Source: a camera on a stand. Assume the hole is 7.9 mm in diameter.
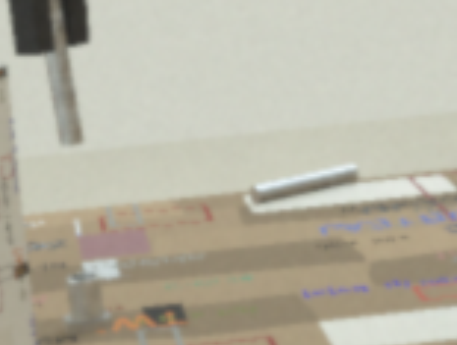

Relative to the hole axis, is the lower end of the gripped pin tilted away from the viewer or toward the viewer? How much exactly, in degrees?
Hard to tell from this view: somewhere between 22.0° toward and 8.0° away. A closer look or another angle would help.
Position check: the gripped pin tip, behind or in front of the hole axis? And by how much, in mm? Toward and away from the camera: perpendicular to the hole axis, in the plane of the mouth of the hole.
Can't tell exactly from this view: probably between 12.0 mm in front and 4.0 mm behind. A closer look or another angle would help.
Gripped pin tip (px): (72,143)
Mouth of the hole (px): (83,276)
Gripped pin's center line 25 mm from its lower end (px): (57,60)
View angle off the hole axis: 75.9°
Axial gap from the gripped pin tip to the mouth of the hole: 40.9 mm
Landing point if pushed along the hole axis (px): (85,278)
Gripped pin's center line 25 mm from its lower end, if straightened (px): (63,59)
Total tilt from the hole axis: 5.1°
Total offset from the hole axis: 2.3 mm
